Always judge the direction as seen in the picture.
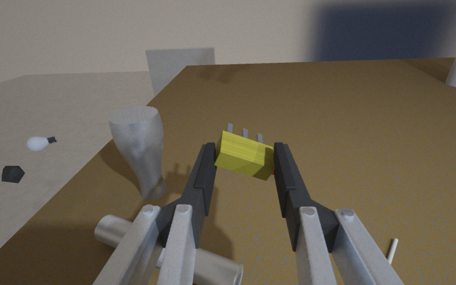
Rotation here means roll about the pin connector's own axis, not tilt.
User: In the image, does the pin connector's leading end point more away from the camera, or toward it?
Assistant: Away
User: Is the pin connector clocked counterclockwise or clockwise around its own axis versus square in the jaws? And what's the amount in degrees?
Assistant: 24° clockwise
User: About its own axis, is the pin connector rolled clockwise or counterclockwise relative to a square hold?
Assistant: Clockwise
